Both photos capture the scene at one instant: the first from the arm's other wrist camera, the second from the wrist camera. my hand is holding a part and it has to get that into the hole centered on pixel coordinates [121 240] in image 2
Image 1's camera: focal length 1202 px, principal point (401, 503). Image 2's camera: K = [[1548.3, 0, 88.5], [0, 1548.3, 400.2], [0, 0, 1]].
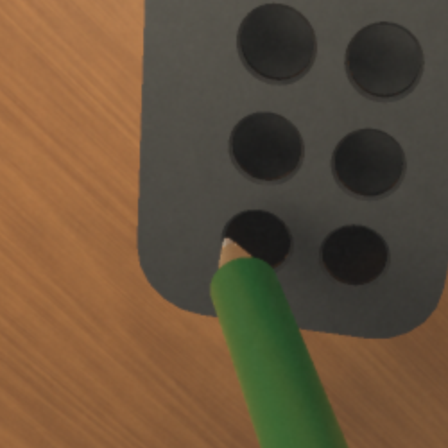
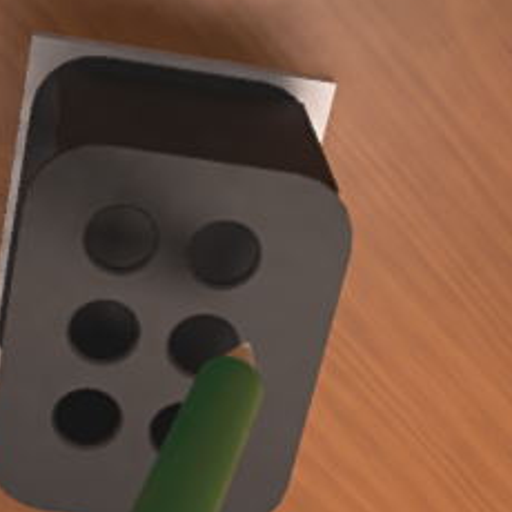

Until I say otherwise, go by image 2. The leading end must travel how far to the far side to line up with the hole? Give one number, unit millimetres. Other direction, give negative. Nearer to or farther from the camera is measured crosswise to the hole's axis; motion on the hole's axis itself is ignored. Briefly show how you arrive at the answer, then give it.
Image 2: leading end at (247, 345), hole at (121, 240)
Image 1: leading end at (227, 240), hole at (354, 257)
Let g be the gap along the axis, d the offset away from image 2's camera, and s the offset to the right in image 2
s ≈ 15.1 mm
In image 2 it looks 15.4 mm out along the axis: 0.4 g + 0.91 d - 0.08 s = 15.4
In image 1 it looks -1.0 mm out along the axis: 0.44 g - 0.87 d + 0.22 s = -1.0
Solving: g = 14.1 mm, d = 12.1 mm
=> -12.1

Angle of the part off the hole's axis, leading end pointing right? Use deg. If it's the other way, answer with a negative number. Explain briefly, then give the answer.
Leading end at (247, 345)
30 mm back along its center line: (202, 447)
If it were straight, that would be at (272, 460)
The difference has a component of 67.0 px left
At about 8.4 px/mm, that's 67.0 / 8.4 = 8.0 mm
Its tail end leans asin(8.0 / 30) = 15° that way, so its leading end points right
=> 15

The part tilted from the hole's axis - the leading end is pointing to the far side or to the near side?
far side

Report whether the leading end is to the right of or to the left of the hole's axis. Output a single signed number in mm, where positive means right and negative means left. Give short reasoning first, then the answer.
Leading end at (247, 345), hole at (121, 240)
Gap along the axis ≈ 14.0 mm
Pushed straight in, it lands at (237, 300)
Its miss has a component of 106.4 px right
Scale that way ≈ 7.03 px/mm
Offset = 106.4 / 7.03 = 15.1 mm
=> 15.1
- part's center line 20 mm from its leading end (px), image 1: (254, 314)
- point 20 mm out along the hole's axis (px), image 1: (350, 323)
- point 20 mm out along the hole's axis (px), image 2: (125, 302)
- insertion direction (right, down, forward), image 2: [-0.01, -0.49, 0.87]
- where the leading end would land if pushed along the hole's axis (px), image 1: (237, 198)
